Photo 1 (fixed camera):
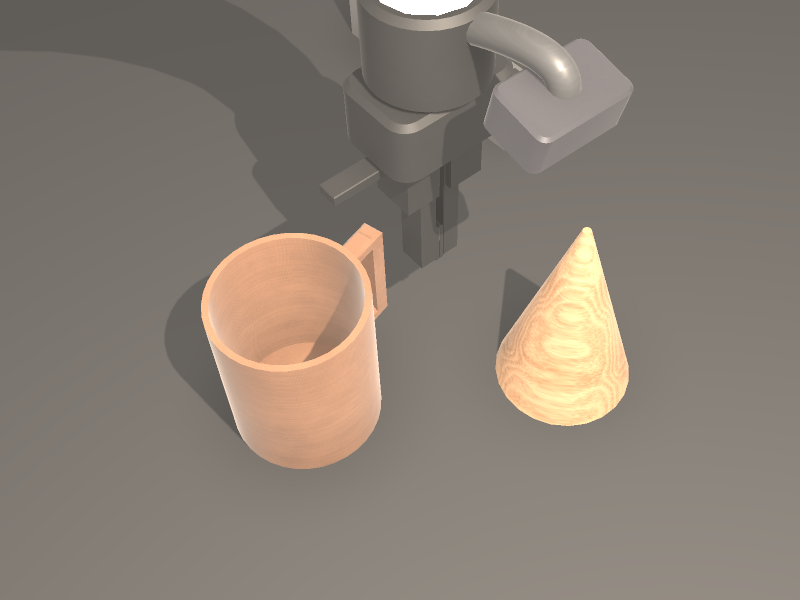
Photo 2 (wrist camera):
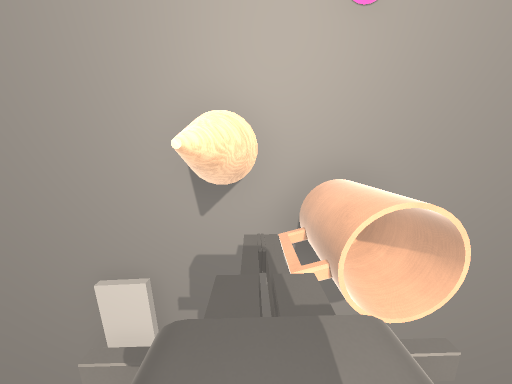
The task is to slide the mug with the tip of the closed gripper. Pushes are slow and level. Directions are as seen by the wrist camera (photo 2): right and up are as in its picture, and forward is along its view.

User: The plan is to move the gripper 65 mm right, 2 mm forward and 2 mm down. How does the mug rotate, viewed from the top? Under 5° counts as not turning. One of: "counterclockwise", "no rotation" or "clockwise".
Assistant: no rotation

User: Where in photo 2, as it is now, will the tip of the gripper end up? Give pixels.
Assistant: [342, 245]

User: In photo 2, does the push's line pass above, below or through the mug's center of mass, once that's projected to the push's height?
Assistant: Through it
